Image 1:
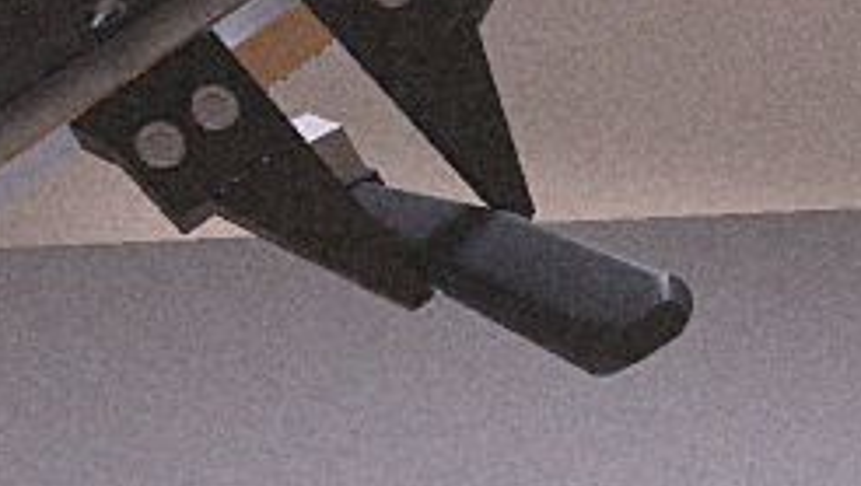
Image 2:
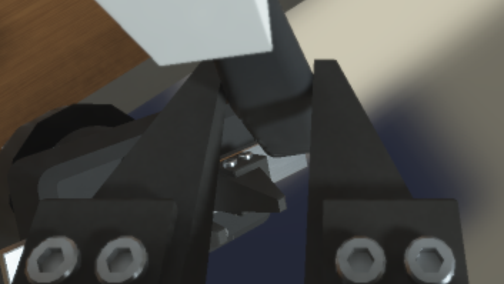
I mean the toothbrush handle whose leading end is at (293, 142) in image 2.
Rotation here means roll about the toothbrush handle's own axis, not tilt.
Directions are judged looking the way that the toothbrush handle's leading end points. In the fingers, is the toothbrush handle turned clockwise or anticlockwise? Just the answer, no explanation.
Anticlockwise

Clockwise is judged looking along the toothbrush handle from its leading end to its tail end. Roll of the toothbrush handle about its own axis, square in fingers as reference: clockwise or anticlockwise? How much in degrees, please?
Clockwise, 8 degrees

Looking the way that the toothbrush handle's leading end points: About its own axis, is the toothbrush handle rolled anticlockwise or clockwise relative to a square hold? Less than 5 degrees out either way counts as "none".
Anticlockwise

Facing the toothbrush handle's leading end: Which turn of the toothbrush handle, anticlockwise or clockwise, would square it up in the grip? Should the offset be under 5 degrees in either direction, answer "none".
Anticlockwise
